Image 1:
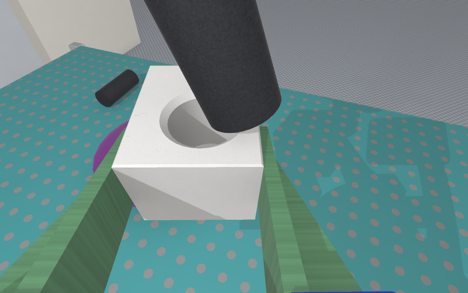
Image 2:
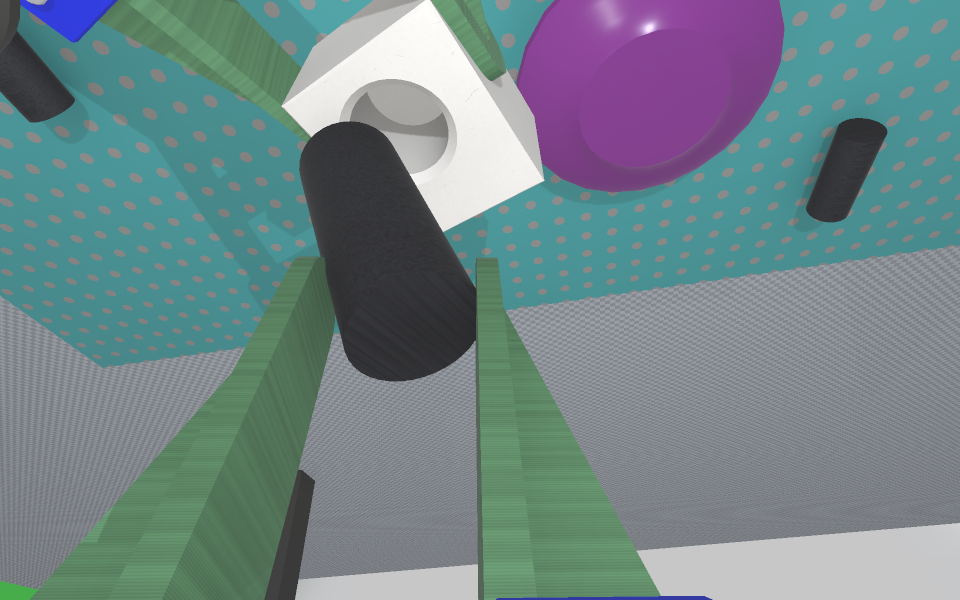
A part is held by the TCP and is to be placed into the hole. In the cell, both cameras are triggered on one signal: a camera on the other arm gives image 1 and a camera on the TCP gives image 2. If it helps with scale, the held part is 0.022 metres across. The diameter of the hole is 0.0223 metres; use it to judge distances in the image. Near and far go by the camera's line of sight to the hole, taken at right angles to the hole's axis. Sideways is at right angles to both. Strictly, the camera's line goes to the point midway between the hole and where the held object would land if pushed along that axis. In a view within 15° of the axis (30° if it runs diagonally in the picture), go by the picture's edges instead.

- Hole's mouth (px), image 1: (203,115)
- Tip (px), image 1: (243,106)
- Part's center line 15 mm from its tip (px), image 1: (224,59)
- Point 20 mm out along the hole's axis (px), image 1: (196,54)
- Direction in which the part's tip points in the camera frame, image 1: [0.34, 0.69, 0.63]
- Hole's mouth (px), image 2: (398,137)
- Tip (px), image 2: (350,169)
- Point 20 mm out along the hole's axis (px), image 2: (388,189)
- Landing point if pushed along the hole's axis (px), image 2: (353,158)
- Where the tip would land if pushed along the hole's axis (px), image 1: (243,118)

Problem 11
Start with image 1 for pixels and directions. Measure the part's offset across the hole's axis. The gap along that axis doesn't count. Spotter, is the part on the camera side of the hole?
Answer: Yes

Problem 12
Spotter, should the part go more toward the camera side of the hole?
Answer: No

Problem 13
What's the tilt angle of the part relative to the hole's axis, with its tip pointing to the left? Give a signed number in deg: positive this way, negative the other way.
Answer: -20

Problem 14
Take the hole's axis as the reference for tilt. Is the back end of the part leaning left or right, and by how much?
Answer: Left, 20°

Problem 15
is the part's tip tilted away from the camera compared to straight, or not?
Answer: no

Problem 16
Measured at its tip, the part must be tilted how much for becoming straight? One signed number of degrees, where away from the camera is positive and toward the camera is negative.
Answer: +8°

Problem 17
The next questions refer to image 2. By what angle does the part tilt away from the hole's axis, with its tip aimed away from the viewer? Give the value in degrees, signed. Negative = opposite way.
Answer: 12
